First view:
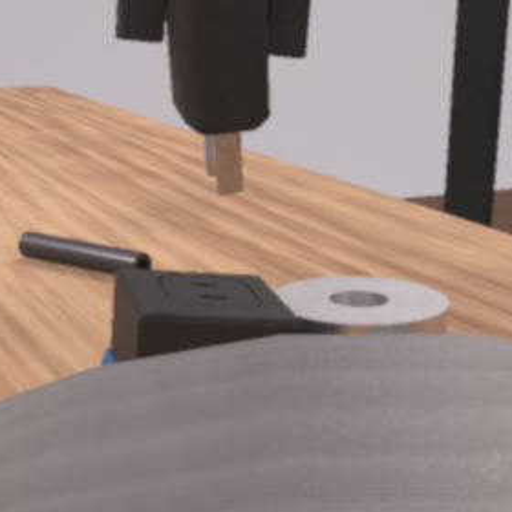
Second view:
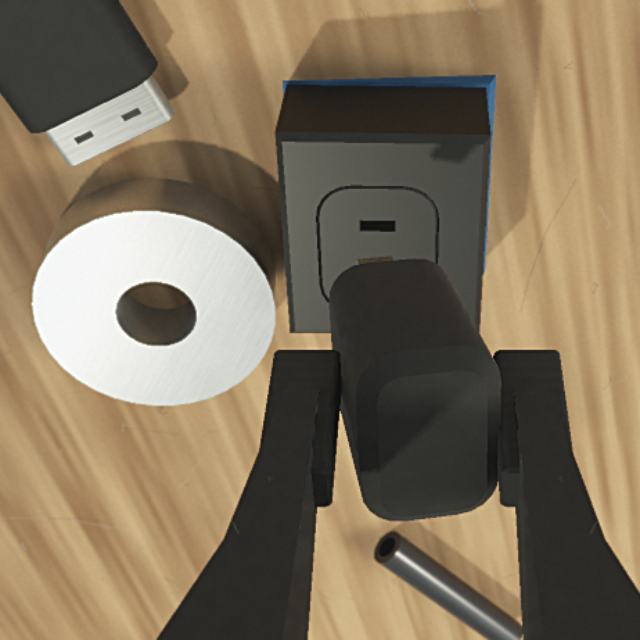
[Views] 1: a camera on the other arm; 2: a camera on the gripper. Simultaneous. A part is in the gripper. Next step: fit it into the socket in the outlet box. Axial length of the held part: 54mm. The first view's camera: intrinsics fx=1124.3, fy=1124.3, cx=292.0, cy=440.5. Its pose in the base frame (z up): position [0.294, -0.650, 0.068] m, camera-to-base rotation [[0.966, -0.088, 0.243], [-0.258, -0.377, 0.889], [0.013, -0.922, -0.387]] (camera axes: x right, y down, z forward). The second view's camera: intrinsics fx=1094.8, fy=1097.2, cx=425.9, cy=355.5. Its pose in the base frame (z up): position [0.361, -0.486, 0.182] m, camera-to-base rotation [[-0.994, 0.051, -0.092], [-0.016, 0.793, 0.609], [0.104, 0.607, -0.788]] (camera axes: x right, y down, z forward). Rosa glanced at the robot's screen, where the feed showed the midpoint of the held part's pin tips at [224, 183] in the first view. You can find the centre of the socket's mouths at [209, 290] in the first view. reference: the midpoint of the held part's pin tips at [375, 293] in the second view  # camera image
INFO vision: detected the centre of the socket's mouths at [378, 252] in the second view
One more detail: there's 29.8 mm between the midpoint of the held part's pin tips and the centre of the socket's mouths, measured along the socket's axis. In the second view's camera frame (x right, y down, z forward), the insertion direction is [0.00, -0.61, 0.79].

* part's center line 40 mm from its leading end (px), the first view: [214, 15]
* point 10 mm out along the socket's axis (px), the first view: [212, 253]
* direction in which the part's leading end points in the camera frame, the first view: [0.02, 0.82, 0.57]
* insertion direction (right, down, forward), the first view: [-0.11, 0.93, 0.36]
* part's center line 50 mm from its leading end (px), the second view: [428, 432]
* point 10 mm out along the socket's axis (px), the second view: [376, 279]
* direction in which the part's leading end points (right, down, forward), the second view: [-0.19, -0.44, 0.88]
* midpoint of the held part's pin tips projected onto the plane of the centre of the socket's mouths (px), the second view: [380, 210]
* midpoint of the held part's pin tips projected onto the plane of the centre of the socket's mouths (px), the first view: [214, 300]
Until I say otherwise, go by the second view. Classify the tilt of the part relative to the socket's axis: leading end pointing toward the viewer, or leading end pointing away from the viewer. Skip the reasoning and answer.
away
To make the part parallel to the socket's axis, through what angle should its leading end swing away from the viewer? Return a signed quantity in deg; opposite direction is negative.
-11.7
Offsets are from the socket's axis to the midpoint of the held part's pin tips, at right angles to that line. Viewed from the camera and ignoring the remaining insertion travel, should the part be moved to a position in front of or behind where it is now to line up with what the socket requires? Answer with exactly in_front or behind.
behind
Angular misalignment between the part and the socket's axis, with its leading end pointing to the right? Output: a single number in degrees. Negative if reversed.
-10.0
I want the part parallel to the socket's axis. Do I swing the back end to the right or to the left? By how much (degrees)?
left, 10.0 deg
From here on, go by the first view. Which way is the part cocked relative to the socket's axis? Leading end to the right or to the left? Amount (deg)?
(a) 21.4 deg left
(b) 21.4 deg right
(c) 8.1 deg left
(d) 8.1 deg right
d
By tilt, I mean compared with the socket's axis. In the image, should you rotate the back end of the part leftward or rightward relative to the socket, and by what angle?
Rightward, 8.1°
